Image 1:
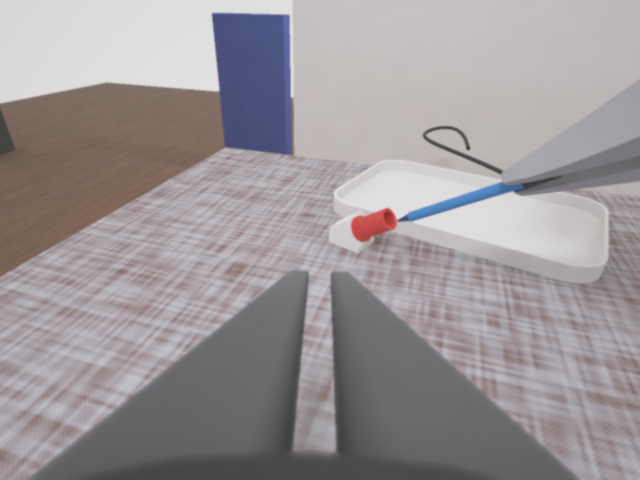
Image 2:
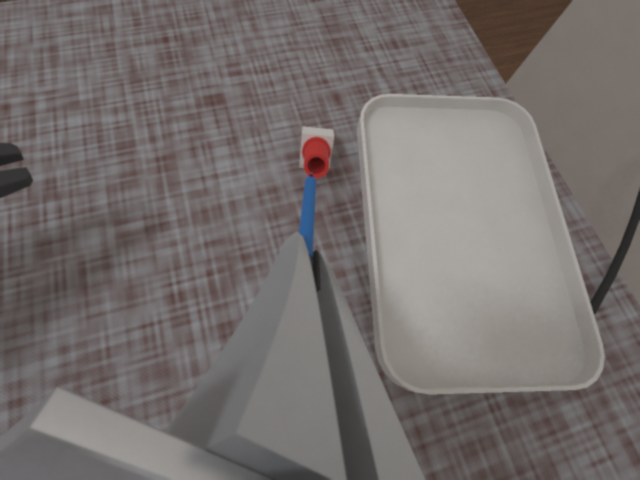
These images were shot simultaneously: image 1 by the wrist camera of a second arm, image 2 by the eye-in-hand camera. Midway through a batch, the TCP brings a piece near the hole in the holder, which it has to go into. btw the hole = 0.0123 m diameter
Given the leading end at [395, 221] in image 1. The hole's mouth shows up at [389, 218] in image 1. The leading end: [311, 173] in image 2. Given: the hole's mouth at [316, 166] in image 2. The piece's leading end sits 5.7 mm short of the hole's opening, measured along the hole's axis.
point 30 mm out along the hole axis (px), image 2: [316, 184]
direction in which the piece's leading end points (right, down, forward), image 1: [-0.66, 0.22, 0.72]
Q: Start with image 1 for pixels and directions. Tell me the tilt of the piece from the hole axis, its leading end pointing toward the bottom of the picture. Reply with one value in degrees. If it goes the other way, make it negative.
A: -1
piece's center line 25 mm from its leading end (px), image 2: [309, 189]
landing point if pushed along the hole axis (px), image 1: [389, 223]
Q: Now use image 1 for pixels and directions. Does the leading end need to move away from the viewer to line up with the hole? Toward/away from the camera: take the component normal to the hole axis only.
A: yes
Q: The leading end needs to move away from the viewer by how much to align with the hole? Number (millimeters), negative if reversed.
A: 3
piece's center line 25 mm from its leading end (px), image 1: [423, 212]
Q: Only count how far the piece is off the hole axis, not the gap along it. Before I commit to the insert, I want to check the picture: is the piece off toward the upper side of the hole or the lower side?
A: It's off toward the lower side in the picture.
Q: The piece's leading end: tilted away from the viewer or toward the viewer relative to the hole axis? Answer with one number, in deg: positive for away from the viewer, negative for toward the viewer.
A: 1
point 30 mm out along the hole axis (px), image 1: [422, 206]
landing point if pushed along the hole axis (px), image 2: [311, 169]
